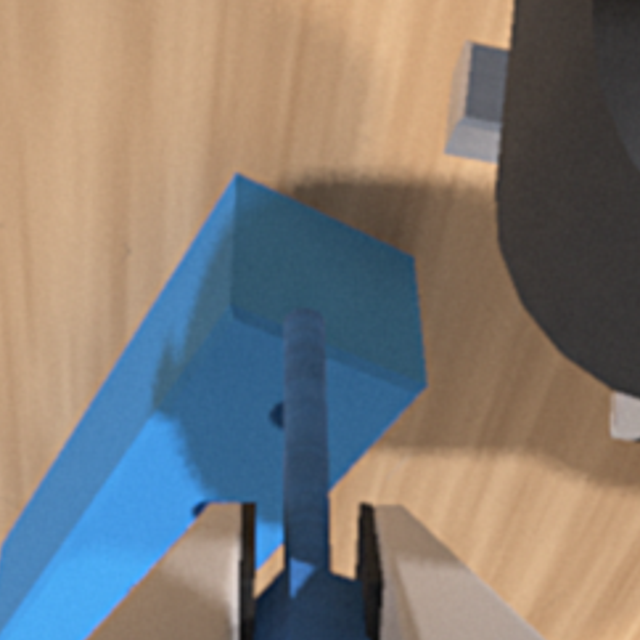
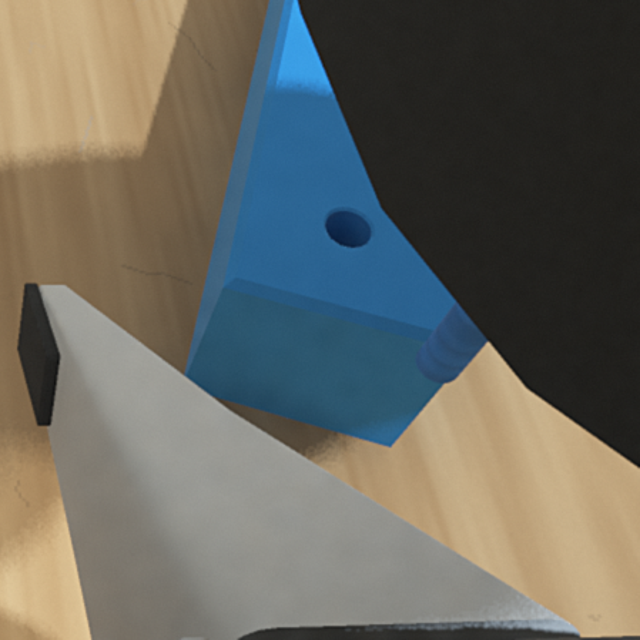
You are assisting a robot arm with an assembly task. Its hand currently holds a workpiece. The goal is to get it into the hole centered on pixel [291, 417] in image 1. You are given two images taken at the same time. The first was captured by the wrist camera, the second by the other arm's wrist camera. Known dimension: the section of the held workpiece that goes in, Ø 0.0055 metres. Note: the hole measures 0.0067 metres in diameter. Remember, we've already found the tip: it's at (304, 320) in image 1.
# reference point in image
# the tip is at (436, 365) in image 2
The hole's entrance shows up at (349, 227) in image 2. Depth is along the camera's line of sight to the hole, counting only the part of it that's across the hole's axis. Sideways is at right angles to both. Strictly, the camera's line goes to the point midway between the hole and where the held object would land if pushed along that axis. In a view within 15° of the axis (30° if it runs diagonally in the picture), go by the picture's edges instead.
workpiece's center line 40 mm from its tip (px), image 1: (307, 564)
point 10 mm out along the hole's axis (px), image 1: (291, 466)
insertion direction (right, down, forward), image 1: [-0.06, -0.77, 0.64]
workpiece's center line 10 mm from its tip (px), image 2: (469, 325)
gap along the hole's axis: 6.9 mm
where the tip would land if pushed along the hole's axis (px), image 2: (416, 390)
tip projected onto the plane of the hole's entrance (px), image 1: (304, 286)
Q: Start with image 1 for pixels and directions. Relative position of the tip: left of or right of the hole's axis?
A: right
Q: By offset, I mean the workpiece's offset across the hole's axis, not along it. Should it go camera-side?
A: No.
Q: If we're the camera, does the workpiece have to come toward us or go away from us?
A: away from us
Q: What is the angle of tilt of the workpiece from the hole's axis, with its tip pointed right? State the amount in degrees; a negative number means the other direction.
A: 0.0
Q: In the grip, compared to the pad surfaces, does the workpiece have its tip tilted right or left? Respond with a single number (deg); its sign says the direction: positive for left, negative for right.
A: -0.2
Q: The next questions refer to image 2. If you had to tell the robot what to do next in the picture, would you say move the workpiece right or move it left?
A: I'd say move it left.
